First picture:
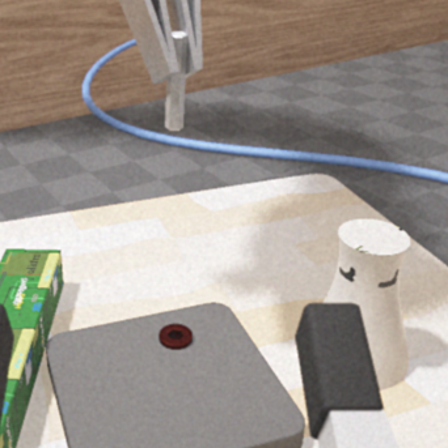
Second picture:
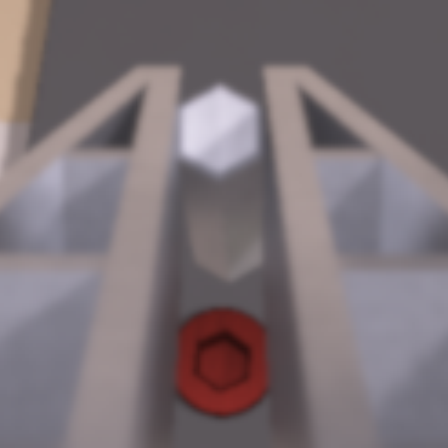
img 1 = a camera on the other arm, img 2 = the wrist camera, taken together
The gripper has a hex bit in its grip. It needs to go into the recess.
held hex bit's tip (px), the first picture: (174, 128)
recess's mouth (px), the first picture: (175, 333)
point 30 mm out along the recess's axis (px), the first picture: (176, 269)
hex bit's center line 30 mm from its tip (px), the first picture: (177, 41)
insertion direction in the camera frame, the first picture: [0.01, 0.90, 0.43]
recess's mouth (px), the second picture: (222, 360)
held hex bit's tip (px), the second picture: (229, 243)
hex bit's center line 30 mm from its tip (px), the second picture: (220, 140)
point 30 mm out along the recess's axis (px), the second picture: (222, 327)
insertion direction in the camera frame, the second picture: [0.00, 0.35, 0.94]
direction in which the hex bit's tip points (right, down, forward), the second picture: [0.02, 0.38, 0.93]
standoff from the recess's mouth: 86.7 mm
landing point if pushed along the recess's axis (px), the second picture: (226, 372)
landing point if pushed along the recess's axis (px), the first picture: (173, 331)
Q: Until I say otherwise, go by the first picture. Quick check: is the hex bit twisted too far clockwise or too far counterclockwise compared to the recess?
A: counterclockwise
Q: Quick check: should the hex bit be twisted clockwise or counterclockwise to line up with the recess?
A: clockwise
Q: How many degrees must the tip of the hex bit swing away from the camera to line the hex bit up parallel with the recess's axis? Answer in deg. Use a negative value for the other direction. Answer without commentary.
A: -0.8
